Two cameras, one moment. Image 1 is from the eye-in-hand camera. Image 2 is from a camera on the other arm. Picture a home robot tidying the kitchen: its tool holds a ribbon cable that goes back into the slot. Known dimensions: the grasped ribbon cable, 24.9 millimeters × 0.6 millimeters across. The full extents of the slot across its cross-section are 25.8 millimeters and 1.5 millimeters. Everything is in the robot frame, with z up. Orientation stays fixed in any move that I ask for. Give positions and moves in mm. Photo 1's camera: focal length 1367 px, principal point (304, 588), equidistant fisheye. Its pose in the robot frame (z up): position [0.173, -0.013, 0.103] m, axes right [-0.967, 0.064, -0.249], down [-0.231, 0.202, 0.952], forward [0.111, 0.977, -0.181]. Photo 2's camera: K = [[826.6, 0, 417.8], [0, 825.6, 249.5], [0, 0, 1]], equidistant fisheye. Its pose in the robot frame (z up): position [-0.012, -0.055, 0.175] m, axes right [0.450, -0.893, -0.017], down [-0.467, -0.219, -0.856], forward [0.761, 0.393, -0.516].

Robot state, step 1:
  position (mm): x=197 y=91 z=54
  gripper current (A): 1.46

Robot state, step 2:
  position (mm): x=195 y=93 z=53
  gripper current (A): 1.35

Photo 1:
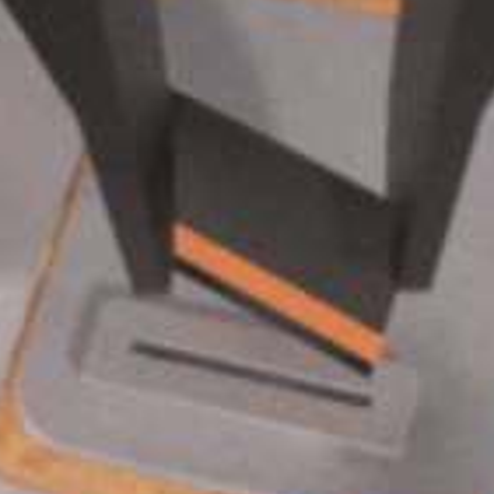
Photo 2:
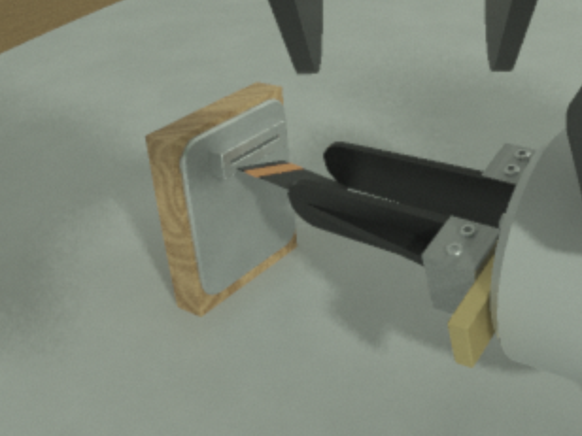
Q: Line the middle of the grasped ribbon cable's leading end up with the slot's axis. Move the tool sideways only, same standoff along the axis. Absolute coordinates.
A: x=195 y=93 z=58
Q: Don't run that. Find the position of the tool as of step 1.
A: x=197 y=91 z=54
